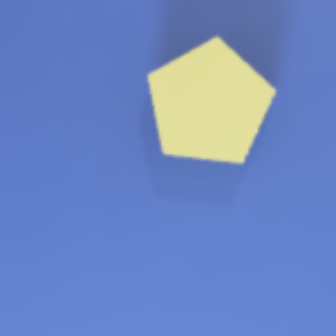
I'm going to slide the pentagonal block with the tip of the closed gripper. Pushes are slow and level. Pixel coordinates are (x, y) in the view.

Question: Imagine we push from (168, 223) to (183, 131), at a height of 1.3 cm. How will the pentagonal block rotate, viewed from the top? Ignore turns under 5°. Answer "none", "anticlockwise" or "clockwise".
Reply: clockwise
